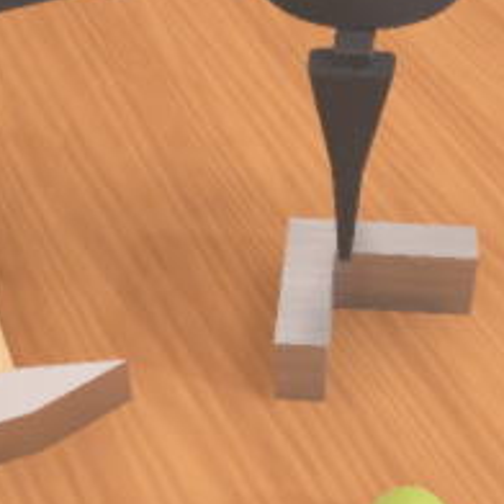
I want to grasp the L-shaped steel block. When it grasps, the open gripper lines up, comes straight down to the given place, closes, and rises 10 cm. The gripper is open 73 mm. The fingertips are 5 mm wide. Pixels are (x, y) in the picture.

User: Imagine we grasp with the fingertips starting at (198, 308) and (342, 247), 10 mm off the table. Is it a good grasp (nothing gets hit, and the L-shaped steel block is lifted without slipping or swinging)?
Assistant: No
